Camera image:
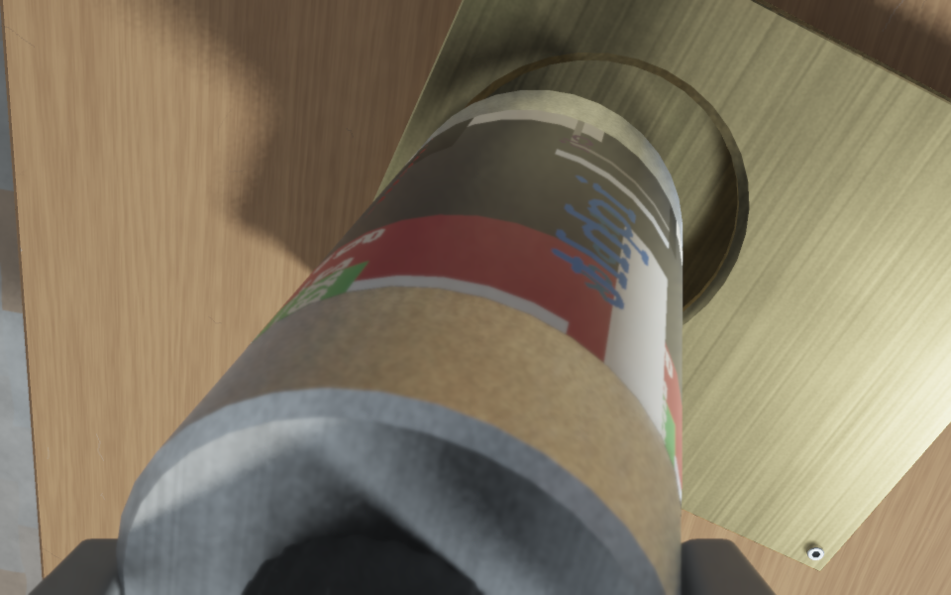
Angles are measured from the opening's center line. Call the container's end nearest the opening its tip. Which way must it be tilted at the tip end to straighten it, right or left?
left
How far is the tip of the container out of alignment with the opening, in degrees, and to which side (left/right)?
6 degrees, right
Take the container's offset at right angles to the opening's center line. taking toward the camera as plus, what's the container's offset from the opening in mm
-1.4 mm
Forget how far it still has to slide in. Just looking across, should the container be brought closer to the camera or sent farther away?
closer
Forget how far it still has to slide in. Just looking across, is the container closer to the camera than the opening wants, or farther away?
farther away
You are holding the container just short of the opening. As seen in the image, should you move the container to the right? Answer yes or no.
Yes
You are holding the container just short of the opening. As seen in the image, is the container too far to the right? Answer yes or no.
No
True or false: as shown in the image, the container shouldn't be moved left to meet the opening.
True
